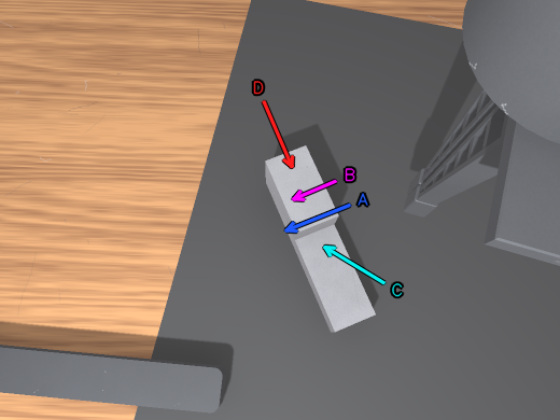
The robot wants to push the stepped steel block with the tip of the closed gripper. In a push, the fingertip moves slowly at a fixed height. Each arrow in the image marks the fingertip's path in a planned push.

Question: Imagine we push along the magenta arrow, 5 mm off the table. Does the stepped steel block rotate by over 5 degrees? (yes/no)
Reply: yes

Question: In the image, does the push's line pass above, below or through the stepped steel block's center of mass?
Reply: Above it

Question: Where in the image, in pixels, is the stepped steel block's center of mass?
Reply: (311, 228)

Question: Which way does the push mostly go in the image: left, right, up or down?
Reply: left
